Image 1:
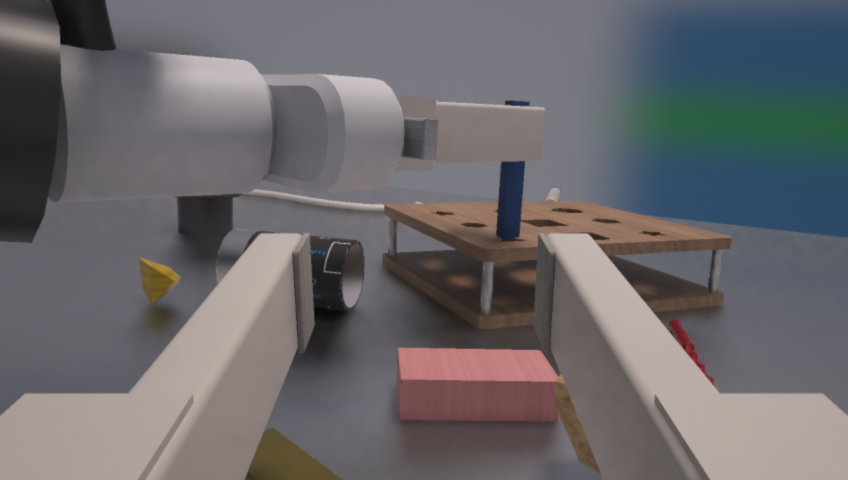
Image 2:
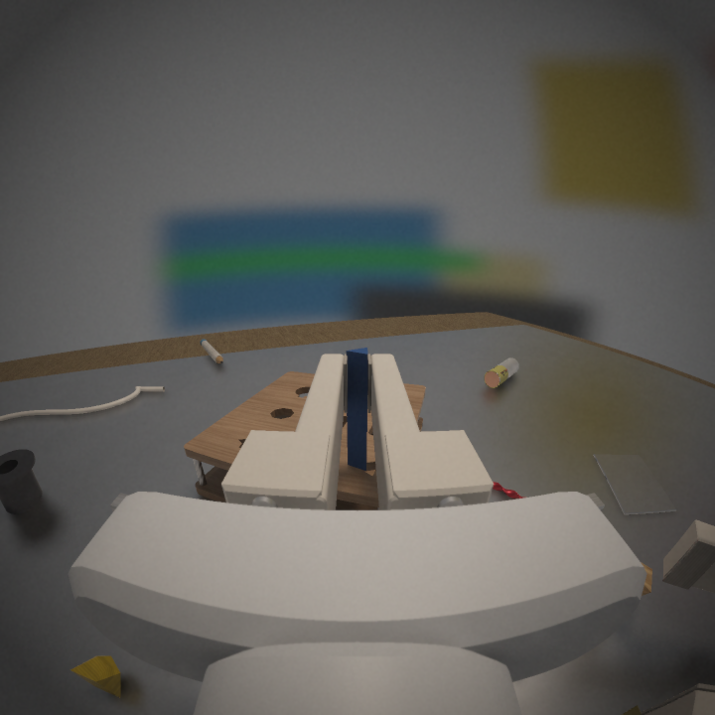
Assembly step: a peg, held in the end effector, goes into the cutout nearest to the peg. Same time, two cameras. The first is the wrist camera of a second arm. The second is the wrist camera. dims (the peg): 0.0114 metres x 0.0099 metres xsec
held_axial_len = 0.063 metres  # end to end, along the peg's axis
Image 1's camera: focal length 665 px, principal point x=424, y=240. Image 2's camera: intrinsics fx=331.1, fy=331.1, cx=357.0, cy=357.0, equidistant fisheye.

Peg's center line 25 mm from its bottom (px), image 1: x=509, y=183
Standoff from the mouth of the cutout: 0.2 mm
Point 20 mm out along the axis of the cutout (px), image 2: x=369, y=434
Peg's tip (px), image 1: x=506, y=236
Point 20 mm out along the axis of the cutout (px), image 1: x=514, y=196
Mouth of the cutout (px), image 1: x=510, y=239
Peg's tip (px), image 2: x=360, y=464
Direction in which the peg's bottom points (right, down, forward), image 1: [-0.05, 0.98, 0.20]
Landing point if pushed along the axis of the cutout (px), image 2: x=360, y=465
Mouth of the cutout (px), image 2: x=368, y=466
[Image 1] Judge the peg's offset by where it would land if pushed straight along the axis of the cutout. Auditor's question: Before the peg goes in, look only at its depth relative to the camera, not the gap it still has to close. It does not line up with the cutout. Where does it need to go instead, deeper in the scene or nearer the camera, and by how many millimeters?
Nearer the camera, 4.1 mm
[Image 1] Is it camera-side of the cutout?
No.
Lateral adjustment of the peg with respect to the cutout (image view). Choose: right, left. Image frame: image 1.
Right
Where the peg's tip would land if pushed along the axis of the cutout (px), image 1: x=506, y=237
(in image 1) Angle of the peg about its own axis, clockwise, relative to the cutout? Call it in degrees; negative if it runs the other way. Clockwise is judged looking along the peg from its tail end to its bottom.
-17
